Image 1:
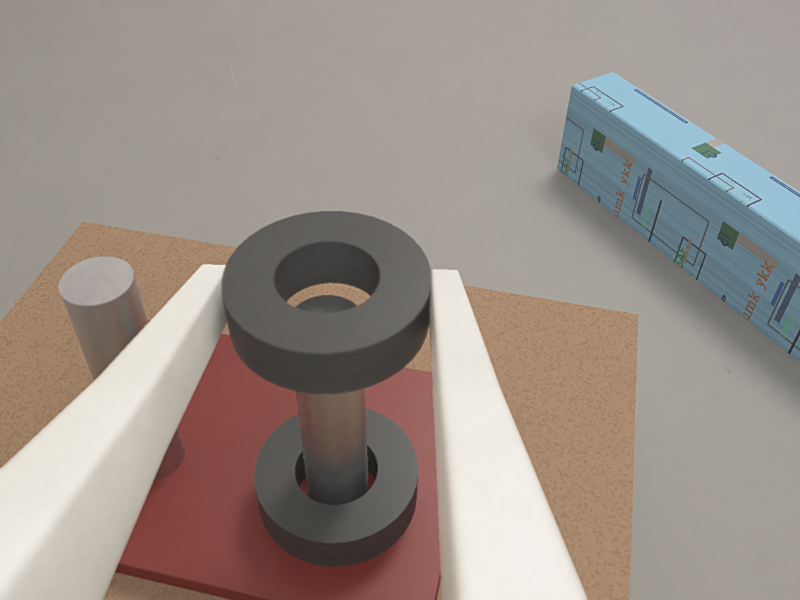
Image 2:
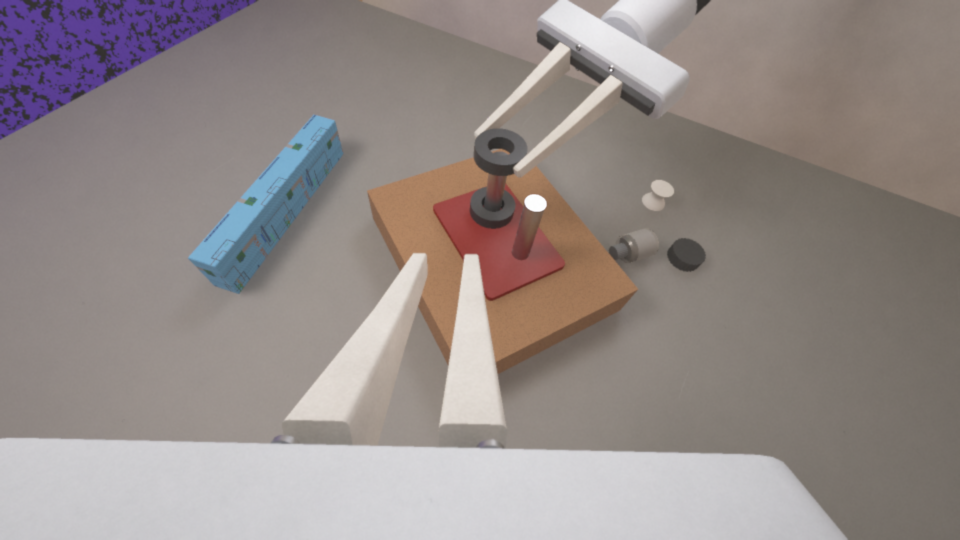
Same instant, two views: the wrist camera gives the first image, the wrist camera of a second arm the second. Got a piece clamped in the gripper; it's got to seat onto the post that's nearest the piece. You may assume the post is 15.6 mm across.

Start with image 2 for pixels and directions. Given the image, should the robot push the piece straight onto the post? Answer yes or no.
Yes. It's lined up and straight, so push it straight on.
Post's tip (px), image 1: (325, 321)
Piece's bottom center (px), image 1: (329, 317)
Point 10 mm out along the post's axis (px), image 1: (323, 285)
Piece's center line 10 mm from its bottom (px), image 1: (327, 282)
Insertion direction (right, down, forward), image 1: [-0.01, 0.72, 0.70]
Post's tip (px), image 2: (500, 158)
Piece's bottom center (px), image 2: (499, 157)
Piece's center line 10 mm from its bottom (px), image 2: (500, 147)
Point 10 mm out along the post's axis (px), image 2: (502, 148)
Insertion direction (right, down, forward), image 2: [-0.09, 0.53, 0.84]
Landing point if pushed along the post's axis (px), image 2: (499, 157)
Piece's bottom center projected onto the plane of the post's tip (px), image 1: (330, 318)
